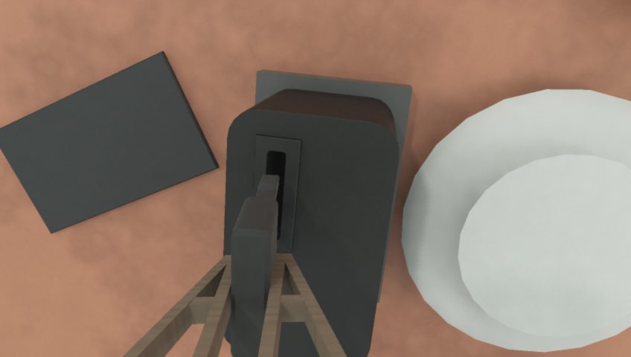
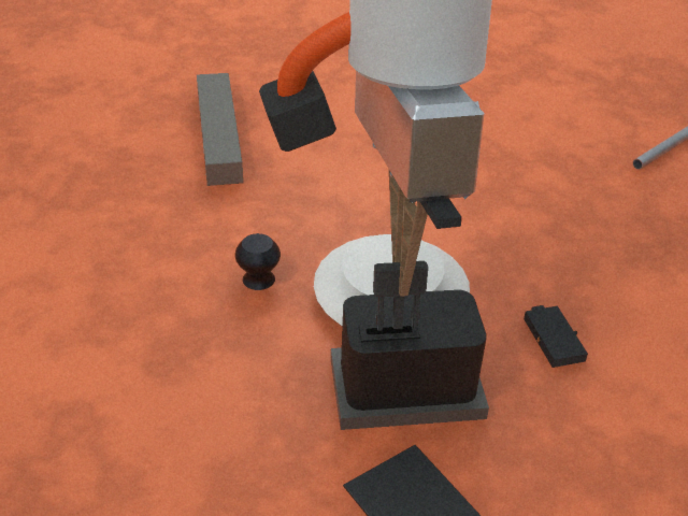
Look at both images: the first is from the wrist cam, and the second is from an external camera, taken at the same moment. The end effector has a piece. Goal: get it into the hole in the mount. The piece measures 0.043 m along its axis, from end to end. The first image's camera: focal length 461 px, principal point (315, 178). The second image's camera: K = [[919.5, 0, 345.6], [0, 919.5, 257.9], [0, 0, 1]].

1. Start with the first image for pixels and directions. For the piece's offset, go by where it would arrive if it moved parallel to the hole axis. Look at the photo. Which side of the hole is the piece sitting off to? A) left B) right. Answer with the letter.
A
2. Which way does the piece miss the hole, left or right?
left
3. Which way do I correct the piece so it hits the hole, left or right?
right
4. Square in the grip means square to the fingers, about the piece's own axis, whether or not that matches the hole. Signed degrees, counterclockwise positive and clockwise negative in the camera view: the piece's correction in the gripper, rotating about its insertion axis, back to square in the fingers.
5°
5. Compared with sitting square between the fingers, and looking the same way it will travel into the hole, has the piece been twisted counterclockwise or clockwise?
clockwise
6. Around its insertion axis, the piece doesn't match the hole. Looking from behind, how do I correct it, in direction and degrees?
Clockwise by 2°
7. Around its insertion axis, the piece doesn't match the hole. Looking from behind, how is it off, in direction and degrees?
Counter-clockwise by 2°
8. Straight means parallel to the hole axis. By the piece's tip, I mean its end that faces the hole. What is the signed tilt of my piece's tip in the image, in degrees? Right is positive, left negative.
-8°
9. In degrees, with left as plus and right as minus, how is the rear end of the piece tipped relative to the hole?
-8°
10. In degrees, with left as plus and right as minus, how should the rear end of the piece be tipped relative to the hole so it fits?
+8°
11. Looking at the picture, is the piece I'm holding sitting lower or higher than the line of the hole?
lower
